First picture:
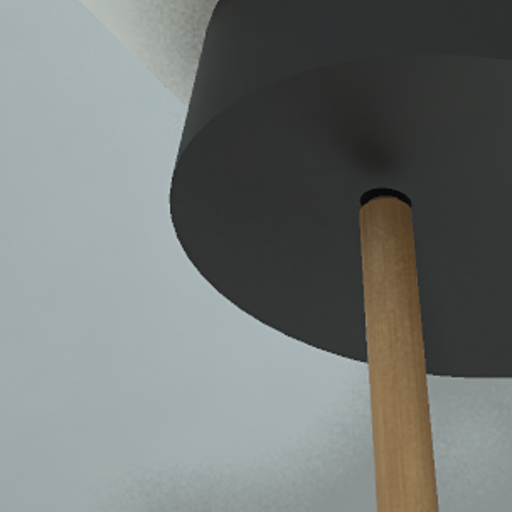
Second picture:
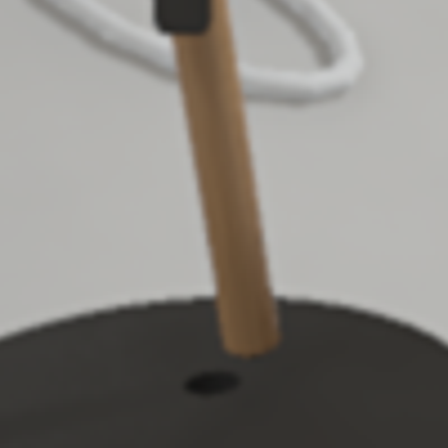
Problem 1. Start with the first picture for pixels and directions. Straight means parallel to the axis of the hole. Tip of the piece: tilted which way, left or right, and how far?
8° to the left
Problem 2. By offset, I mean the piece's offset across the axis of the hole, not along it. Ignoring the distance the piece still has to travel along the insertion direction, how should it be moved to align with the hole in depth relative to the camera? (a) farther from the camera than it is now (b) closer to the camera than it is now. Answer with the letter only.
a
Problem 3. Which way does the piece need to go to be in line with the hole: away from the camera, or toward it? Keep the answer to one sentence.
It needs to go away from the camera.
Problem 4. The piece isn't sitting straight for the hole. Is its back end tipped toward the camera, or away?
Away
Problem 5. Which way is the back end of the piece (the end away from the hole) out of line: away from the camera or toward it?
Away from the camera
